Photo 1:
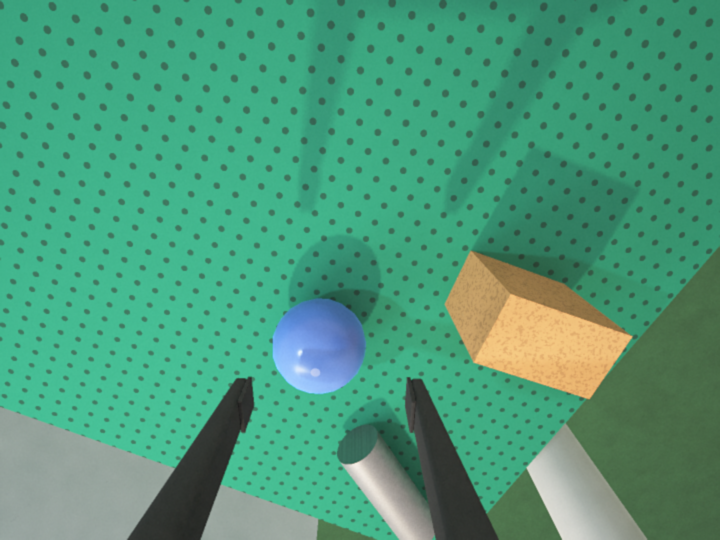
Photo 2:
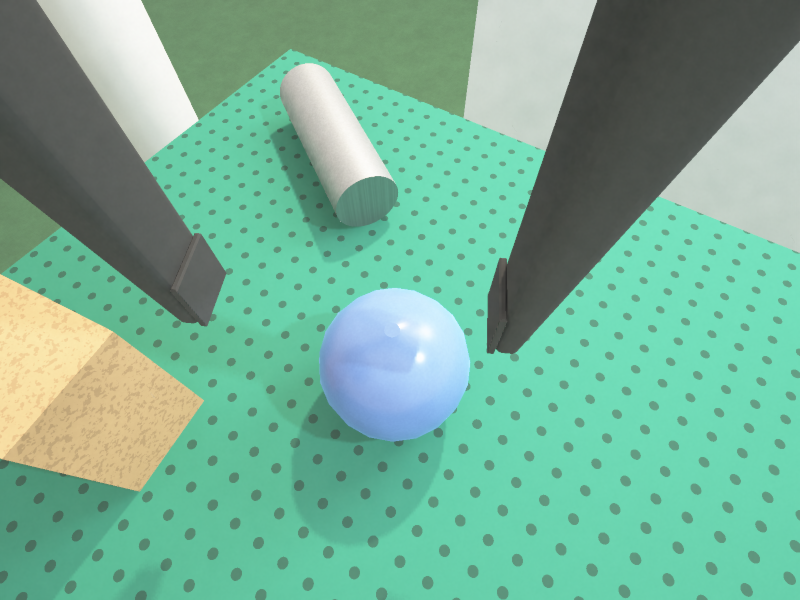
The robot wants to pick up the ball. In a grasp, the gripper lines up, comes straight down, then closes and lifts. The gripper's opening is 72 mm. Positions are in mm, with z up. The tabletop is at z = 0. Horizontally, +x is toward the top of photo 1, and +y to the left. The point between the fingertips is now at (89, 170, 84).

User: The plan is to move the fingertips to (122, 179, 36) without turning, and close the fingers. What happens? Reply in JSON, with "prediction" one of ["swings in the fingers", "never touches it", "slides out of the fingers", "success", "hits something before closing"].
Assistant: {"prediction": "never touches it"}

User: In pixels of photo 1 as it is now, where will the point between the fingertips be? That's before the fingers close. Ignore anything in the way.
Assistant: (317, 287)

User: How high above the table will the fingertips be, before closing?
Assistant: 36 mm

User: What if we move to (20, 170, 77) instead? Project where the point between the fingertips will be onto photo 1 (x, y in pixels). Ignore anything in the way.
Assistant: (333, 485)

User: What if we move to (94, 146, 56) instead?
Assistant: (378, 349)

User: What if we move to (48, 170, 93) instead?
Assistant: (330, 472)
